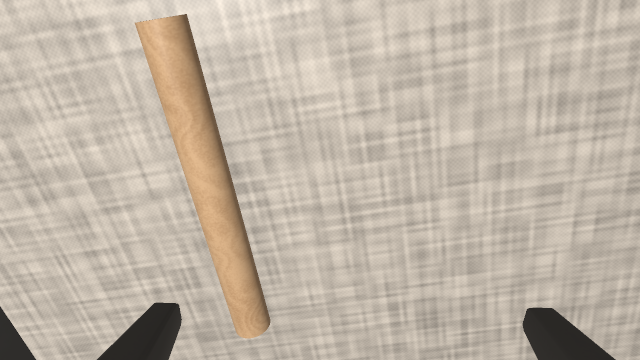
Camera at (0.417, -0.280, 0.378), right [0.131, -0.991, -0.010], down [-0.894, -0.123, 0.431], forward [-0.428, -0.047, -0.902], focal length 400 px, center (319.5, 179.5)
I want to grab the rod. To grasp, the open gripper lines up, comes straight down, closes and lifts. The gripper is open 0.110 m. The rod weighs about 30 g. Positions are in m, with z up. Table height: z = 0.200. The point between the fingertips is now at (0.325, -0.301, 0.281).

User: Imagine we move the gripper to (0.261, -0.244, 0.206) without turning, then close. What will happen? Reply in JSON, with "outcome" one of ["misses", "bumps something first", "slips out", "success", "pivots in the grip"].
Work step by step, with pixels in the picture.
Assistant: Open fingertips: (121, 287) and (321, 290)
Their height above the table: 0.006 m
Way in: clear.
The fingers overlap it by 0.014 m from their tips.
Width at the pads: 0.020 m
Once gripped, the pads press on it head-on.
Weight: about 30 g
Center of mass: (215, 198), 0.059 m horizontally from the middle of where it's gripped
The pads can hold that.
Answer: {"outcome": "success"}
